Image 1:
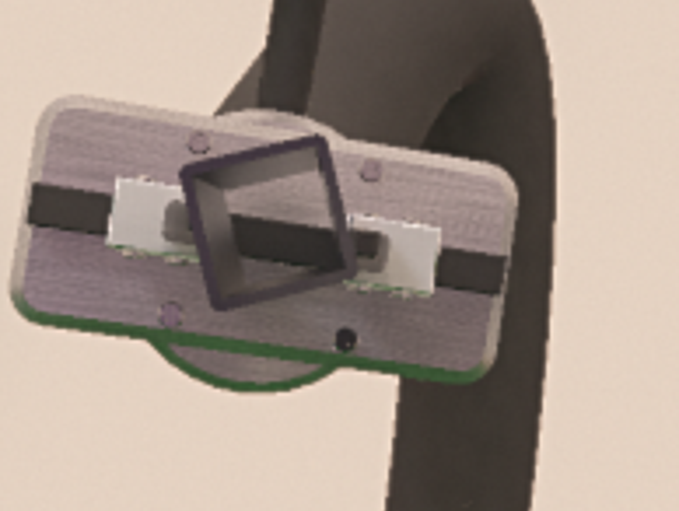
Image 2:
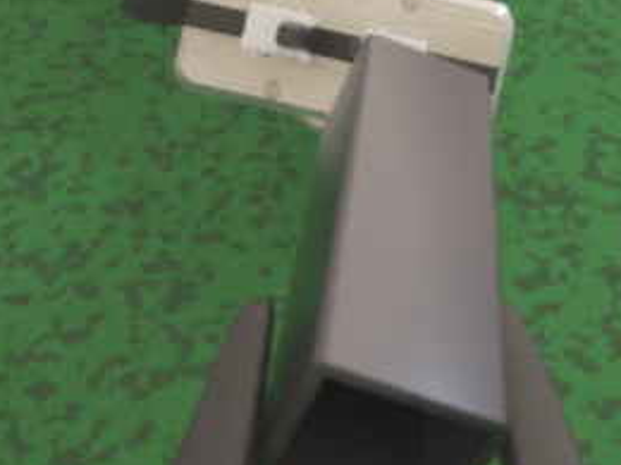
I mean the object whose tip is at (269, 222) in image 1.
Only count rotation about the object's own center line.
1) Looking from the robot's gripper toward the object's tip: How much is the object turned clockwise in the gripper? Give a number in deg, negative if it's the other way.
22.4
